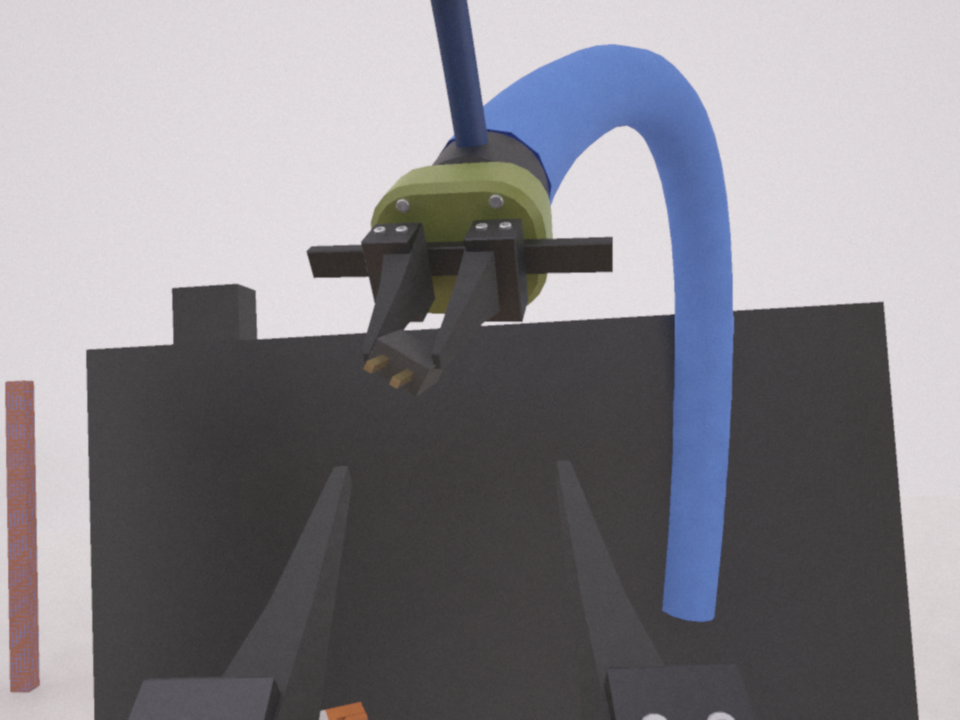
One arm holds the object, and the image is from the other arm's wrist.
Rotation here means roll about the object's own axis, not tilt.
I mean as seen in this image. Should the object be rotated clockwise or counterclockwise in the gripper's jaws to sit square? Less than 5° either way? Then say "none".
counterclockwise

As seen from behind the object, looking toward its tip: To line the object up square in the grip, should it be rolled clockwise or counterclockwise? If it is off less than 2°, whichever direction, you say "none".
clockwise

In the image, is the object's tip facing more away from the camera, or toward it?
toward

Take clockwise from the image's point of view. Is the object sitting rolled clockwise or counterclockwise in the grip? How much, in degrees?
clockwise, 29°
